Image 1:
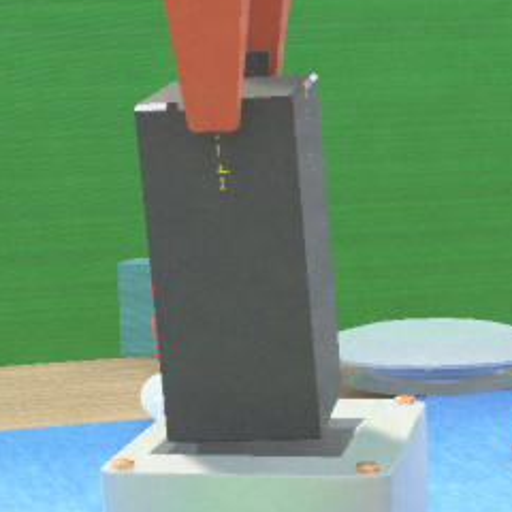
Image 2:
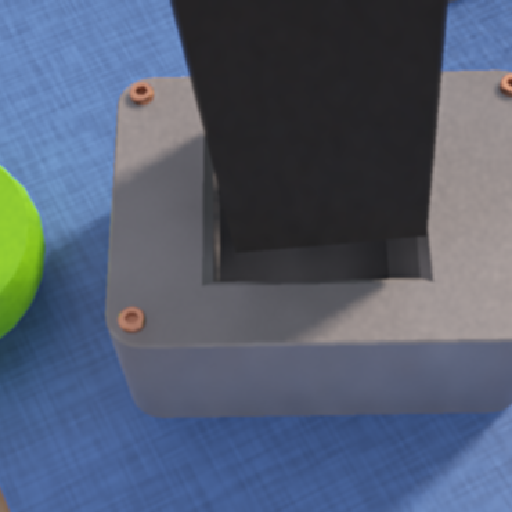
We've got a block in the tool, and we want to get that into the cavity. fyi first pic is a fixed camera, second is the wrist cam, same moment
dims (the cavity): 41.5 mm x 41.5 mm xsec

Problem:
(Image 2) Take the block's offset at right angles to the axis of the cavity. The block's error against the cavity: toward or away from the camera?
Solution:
Away

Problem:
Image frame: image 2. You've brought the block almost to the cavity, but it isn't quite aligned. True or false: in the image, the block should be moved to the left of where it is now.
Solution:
True

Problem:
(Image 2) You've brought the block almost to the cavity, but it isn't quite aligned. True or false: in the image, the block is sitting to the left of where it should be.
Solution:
False

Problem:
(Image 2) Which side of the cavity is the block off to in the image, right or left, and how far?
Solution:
Right, 2 mm

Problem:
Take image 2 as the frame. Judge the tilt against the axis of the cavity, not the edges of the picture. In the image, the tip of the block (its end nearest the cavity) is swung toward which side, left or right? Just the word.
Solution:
right
